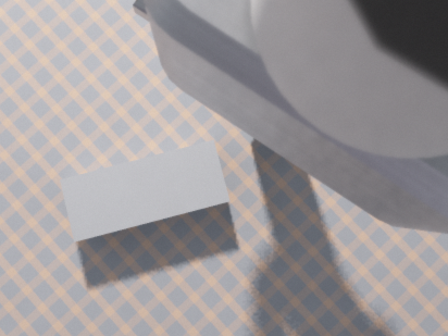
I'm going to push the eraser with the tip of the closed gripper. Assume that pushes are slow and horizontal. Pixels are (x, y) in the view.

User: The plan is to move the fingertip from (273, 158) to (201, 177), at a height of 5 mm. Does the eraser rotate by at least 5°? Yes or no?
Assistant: No
